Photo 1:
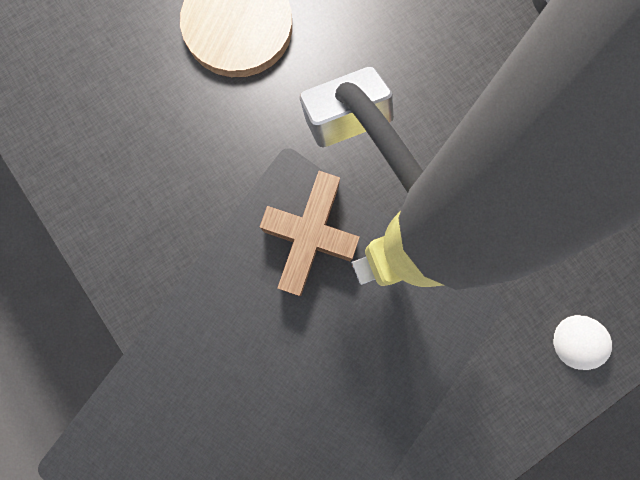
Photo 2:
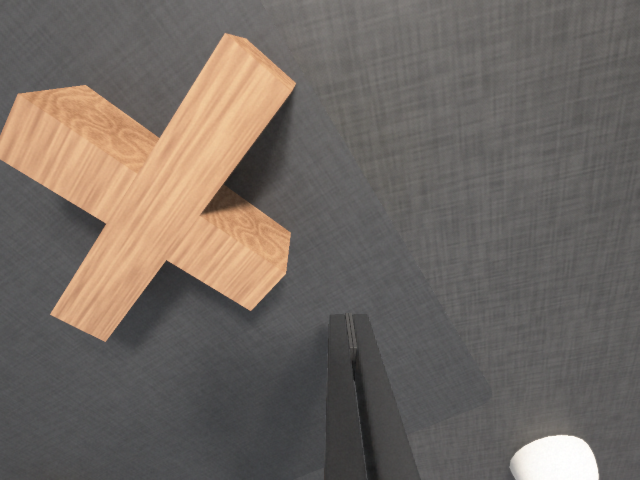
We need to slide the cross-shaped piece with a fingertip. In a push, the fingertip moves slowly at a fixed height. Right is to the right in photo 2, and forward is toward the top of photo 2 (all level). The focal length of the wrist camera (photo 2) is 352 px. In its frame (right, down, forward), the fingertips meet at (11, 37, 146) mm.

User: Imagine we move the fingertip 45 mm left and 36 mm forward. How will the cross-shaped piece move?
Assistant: It slides along with almost no turn.

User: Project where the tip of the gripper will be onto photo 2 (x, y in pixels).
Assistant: (228, 255)

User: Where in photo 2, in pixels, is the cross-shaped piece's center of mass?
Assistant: (170, 201)
